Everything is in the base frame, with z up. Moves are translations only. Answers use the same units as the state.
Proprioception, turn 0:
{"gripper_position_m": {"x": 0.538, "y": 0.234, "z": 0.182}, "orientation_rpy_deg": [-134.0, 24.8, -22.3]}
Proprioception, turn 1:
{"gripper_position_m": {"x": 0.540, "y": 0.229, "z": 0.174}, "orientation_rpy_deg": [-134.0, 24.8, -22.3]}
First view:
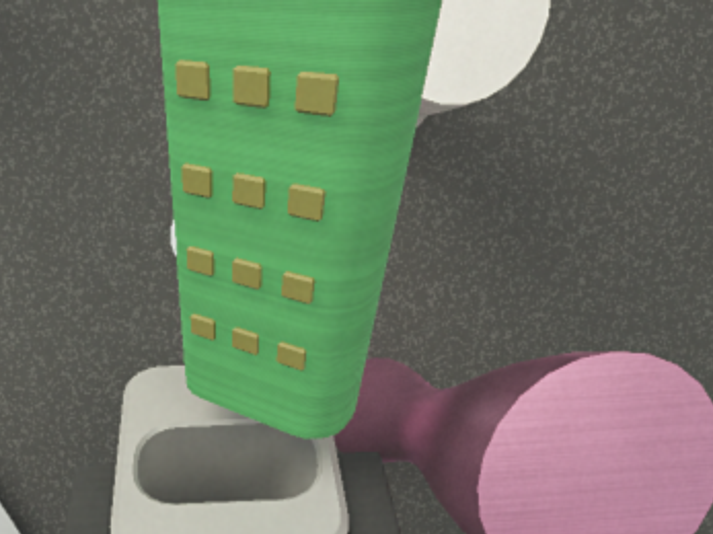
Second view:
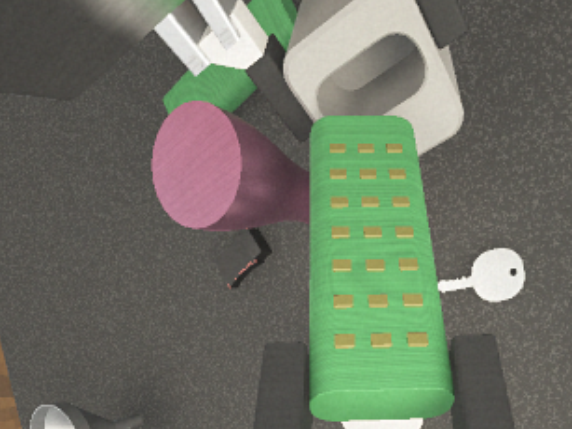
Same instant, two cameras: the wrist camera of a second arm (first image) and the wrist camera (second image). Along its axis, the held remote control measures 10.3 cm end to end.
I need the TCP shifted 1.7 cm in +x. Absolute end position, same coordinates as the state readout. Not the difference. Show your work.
Now at {"x": 0.540, "y": 0.229, "z": 0.174}
Move by {"x": 0.017, "y": 0.000, "z": 0.000}
x: 0.540 + 0.017 = 0.557
y: 0.229 + 0.000 = 0.229
z: 0.174 + 0.000 = 0.174
Answer: {"x": 0.557, "y": 0.229, "z": 0.174}
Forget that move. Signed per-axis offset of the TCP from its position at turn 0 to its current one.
{"x": 0.002, "y": -0.005, "z": -0.008}
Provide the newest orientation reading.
[-134.0, 24.8, -22.3]
